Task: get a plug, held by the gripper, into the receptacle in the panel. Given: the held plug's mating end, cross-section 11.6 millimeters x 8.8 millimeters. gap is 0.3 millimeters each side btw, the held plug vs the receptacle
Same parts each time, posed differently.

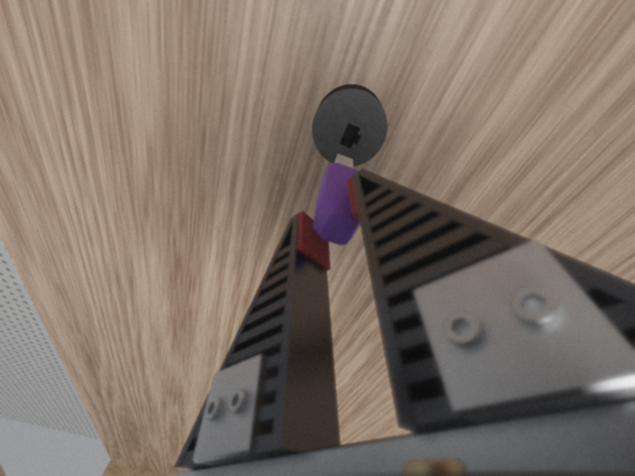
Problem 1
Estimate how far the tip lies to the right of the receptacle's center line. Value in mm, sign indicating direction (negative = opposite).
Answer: -4.0
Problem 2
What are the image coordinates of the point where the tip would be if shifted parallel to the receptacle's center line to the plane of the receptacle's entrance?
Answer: [342, 139]

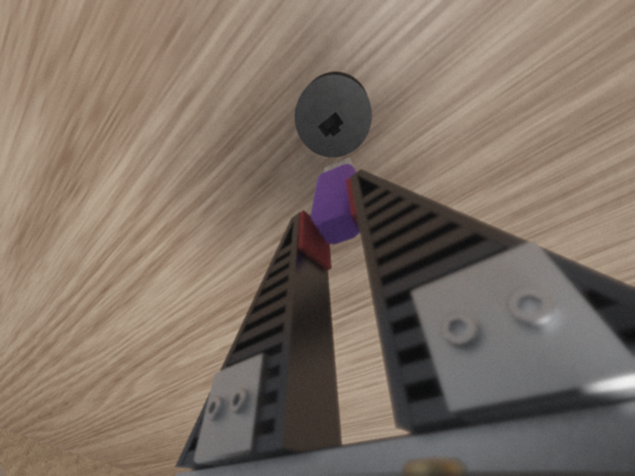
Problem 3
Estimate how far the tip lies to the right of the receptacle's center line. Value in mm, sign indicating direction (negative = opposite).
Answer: 7.1
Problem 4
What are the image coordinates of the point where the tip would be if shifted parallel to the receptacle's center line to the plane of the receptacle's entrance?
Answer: [341, 140]

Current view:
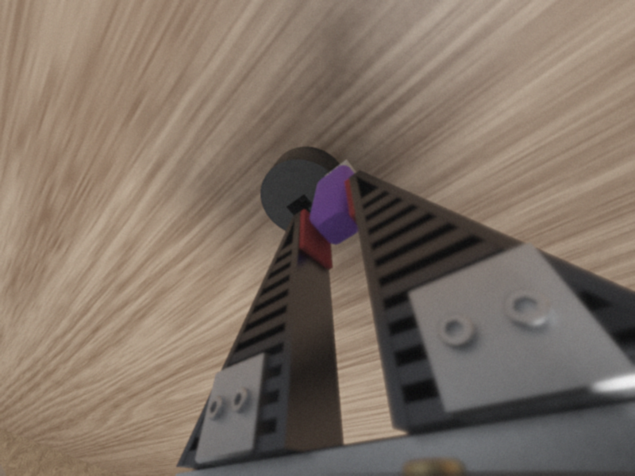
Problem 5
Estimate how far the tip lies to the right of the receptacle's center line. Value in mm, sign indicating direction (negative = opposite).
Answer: 12.7
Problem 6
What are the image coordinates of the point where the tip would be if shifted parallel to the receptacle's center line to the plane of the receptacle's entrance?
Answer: [340, 172]

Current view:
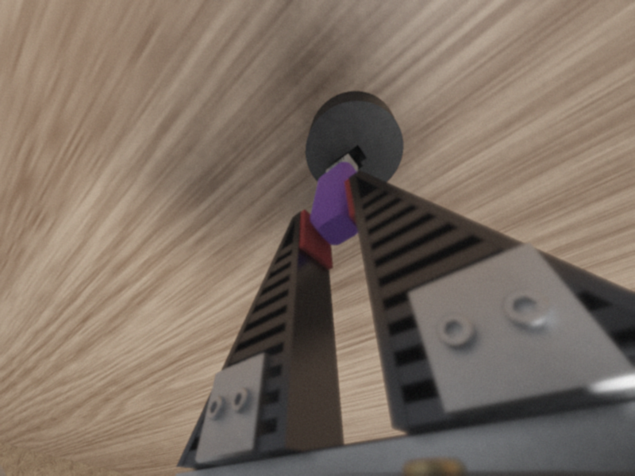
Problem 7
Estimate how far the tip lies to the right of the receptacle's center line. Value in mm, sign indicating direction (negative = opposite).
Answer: -3.9
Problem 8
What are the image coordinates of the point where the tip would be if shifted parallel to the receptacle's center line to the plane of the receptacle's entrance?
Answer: [341, 165]

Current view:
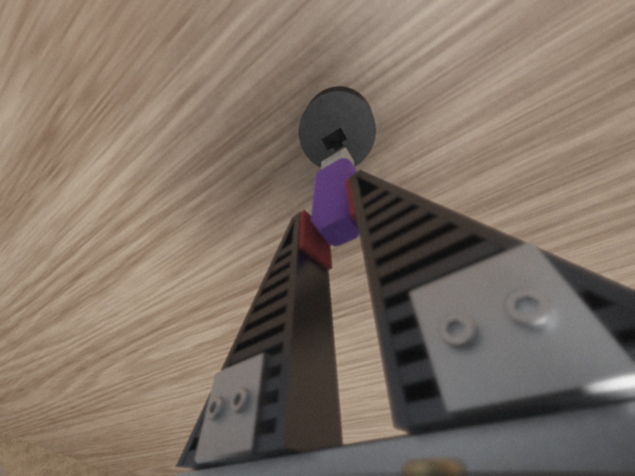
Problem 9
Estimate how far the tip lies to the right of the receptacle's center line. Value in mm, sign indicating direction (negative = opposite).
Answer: 2.8
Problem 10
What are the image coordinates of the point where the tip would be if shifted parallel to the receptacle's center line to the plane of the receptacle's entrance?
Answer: [339, 136]
